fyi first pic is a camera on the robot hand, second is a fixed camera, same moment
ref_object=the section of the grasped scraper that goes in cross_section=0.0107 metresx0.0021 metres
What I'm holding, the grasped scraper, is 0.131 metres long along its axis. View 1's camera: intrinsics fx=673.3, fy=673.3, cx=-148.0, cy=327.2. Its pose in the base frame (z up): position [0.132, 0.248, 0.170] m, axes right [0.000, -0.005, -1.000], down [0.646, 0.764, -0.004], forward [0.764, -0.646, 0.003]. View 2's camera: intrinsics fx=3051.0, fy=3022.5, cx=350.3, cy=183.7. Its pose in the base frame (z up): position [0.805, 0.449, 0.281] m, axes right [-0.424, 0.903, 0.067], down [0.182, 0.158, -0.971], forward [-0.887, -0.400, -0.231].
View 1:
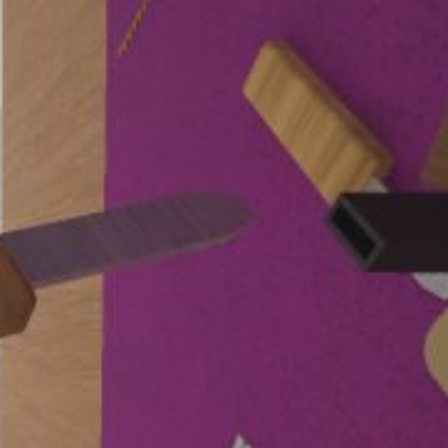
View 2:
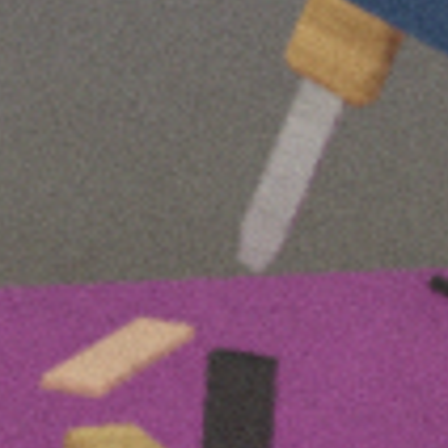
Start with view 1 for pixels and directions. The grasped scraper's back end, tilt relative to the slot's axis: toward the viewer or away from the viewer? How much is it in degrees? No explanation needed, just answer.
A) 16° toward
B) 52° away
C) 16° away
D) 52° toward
A

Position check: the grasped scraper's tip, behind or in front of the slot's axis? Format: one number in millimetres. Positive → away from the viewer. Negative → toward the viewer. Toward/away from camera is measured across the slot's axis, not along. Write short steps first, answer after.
View 1: tip at (245, 208), slot at (352, 231)
View 2: tip at (250, 266), slot at (242, 355)
Let g be the gap along the axis, d the offset away from view 1's camera, and s the offset downward in view 1
s ≈ -3.9 mm
In view 1 it looks 15.2 mm out along the axis: 0.81 g + 0.59 d + 0.01 s = 15.2
In view 2 it looks 0.4 mm across the axis (right is positive): -0.97 d + 0.25 s = 0.4
Solving: g = 19.8 mm, d = -1.4 mm
Answer: -1.4

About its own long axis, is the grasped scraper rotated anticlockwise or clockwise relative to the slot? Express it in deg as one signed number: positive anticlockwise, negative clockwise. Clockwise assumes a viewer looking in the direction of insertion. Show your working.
Across its tip, its midline runs from (234, 196) to (256, 219)
Matched to the slot, that would run from (233, 198) to (258, 217)
So it's rolled about 8° clockwise
Answer: -8

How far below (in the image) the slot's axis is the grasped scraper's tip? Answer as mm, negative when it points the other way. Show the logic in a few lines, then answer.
Tip at (245, 208), slot at (352, 231)
Gap along the axis ≈ 20.0 mm
Pushed straight in, it lands at (361, 208)
Its miss has a component of 22.8 px toward the top of the picture
Scale that way ≈ 5.85 px/mm
Offset = 22.8 / 5.85 = 3.9 mm
Answer: -3.9

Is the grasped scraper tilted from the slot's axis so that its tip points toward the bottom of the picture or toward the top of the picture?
Up
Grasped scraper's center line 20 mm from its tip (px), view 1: (148, 230)
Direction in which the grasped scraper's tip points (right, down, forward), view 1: [0.94, -0.23, 0.23]
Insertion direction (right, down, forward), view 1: [1.00, 0.00, 0.00]
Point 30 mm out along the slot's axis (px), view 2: (250, 228)
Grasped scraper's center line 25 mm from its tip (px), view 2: (291, 170)
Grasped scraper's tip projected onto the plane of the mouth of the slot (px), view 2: (245, 350)
